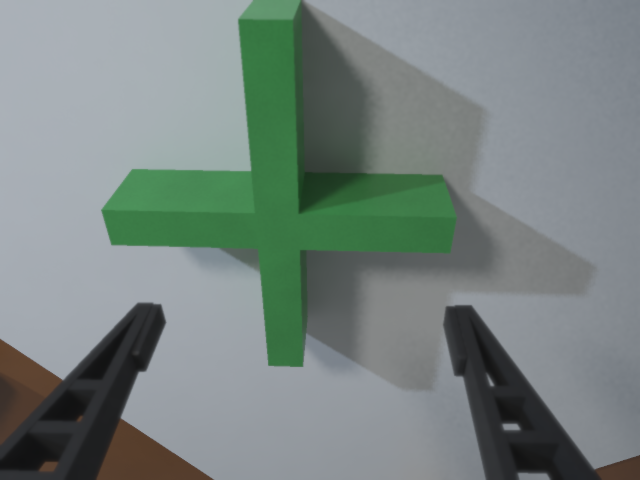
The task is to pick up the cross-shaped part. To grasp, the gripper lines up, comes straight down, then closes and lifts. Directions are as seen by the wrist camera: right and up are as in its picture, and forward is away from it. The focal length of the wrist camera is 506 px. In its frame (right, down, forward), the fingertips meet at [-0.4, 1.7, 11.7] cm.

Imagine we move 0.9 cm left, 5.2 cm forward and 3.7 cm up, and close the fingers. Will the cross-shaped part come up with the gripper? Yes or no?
No
